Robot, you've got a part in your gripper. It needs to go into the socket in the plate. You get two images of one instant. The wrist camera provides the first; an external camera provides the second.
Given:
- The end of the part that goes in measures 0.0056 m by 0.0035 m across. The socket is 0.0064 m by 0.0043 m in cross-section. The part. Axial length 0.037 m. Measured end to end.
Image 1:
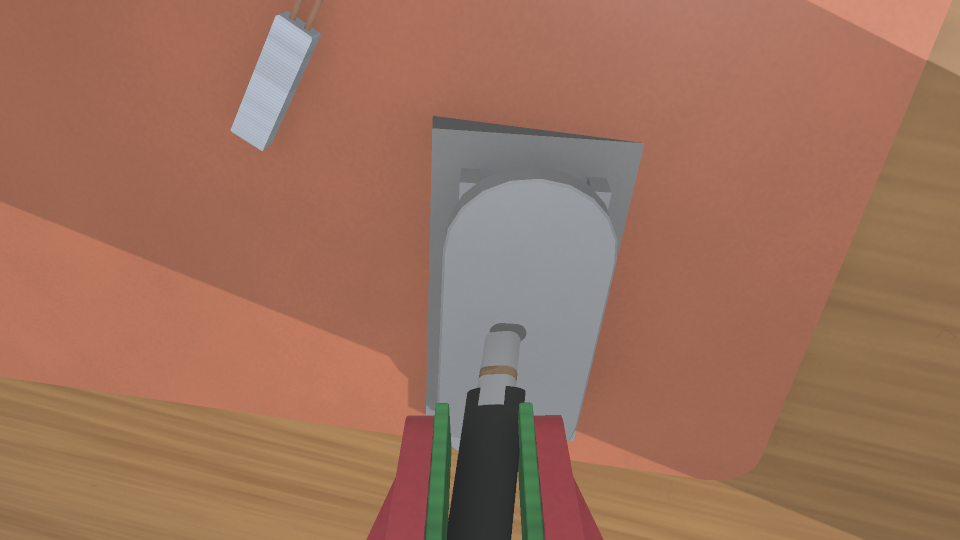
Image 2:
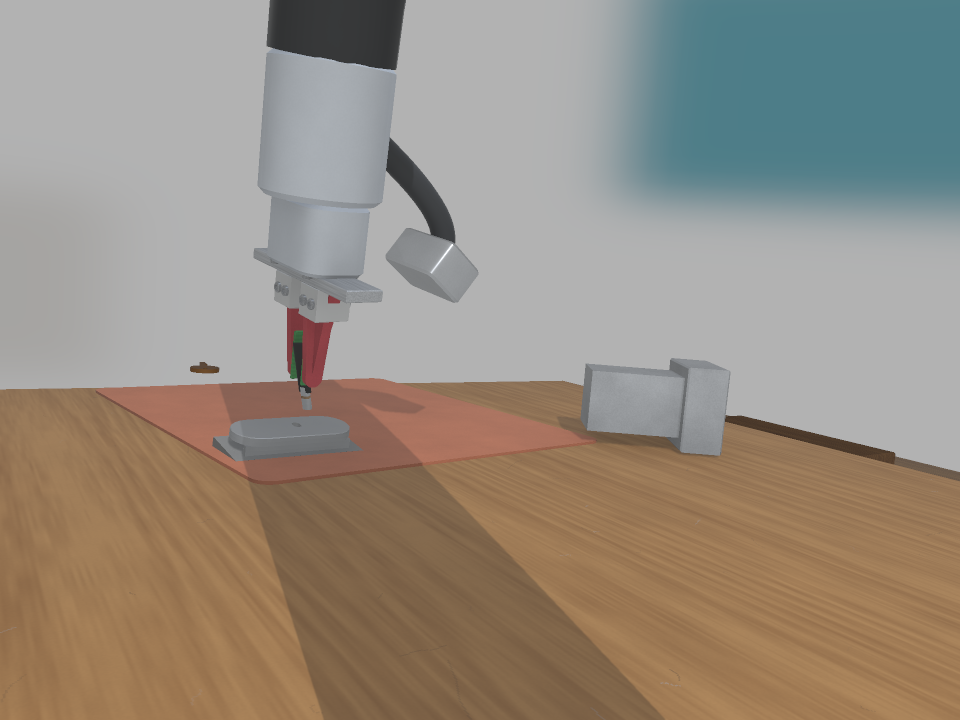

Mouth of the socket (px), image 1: x=507, y=333
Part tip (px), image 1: x=502, y=337
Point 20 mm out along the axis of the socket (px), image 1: x=510, y=423
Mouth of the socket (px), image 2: x=296, y=424
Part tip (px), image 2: x=307, y=408
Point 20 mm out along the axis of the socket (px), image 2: x=301, y=389
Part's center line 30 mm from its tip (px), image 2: x=300, y=355
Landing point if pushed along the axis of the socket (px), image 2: x=305, y=423
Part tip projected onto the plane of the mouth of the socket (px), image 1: x=502, y=305
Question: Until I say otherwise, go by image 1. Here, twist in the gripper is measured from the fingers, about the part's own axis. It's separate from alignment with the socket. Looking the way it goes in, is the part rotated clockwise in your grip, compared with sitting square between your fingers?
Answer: No
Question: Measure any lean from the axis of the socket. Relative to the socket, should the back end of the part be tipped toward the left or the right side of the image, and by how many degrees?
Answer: Toward the right side, 7 degrees
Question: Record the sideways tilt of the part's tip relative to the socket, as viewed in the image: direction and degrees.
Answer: Right, 7°
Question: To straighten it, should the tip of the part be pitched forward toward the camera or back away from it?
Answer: The tip should be pitched back away from the camera.
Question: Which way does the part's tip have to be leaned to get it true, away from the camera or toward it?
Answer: Away
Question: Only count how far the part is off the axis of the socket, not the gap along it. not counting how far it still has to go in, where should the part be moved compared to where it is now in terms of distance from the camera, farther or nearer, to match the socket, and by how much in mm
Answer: farther, 6.1 mm
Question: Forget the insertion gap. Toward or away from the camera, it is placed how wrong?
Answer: Too much toward the camera
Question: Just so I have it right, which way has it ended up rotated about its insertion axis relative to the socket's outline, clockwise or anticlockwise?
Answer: Anticlockwise
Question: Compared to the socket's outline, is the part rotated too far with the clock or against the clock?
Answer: against
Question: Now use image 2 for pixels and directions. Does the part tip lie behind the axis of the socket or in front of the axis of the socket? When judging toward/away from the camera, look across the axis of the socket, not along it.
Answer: Behind
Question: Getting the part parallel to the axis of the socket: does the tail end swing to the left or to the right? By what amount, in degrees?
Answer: Right, 14°
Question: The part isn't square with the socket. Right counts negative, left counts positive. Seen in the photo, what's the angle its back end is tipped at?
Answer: 14°
